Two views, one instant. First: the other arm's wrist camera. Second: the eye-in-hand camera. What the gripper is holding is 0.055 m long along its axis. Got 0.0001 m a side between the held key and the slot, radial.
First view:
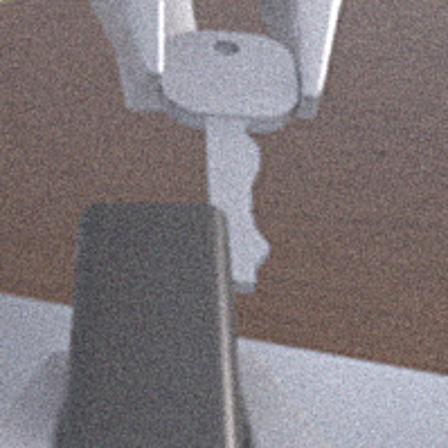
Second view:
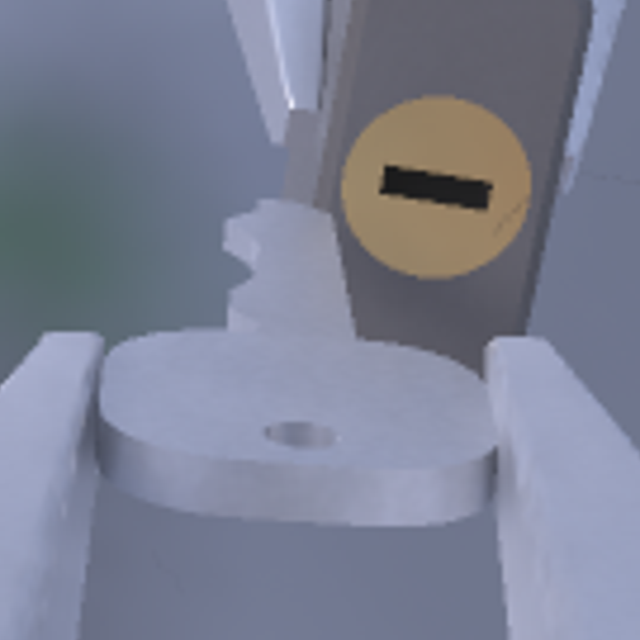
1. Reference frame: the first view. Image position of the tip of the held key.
(245, 286)

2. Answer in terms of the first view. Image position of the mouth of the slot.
(154, 300)

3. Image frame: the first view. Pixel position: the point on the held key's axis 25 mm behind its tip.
(234, 159)

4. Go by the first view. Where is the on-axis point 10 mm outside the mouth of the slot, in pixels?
(154, 247)

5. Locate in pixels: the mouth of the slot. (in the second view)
(436, 188)

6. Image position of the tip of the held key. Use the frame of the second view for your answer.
(274, 214)

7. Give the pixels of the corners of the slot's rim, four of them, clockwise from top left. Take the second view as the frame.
(384, 164), (493, 182), (487, 211), (379, 193)

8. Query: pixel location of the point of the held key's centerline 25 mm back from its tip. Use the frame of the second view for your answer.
(284, 317)

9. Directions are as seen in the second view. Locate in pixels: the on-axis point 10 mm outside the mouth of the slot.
(446, 230)

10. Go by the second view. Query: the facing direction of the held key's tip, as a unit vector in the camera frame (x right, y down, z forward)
[-0.01, -0.21, 0.98]

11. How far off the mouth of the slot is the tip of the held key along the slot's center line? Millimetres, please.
5.0 mm

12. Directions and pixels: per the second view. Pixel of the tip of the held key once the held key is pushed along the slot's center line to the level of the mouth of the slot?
(273, 193)

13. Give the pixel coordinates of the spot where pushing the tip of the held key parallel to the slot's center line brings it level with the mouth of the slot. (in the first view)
(247, 314)

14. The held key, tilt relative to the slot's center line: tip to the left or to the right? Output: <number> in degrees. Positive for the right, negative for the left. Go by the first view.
0

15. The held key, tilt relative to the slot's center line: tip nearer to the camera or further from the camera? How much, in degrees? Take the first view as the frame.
3° further

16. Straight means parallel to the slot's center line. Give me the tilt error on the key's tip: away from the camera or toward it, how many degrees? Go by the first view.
Away from the camera, 3°

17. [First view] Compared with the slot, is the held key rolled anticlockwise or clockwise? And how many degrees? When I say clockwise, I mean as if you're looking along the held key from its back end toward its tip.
6° anticlockwise

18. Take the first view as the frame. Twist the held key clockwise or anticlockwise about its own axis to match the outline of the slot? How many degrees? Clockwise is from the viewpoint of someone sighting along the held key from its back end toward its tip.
6° clockwise

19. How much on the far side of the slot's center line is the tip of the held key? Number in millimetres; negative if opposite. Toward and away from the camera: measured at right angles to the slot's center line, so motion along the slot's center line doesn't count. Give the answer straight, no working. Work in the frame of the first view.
+3.1

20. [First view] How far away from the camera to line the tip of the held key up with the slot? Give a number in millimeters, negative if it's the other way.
-3.1

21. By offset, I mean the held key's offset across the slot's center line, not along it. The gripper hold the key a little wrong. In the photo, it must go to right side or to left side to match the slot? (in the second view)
Right side
